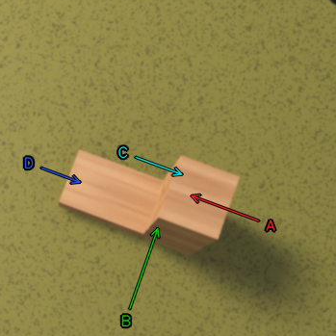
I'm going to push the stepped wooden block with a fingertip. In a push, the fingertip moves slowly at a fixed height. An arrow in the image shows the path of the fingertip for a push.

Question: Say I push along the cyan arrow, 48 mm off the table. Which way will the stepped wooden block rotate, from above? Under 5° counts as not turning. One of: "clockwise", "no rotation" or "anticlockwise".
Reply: clockwise

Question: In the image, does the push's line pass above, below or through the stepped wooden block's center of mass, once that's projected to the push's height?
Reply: Above it

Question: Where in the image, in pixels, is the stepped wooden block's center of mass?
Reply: (165, 205)

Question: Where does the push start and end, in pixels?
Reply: From (135, 157) to (181, 174)
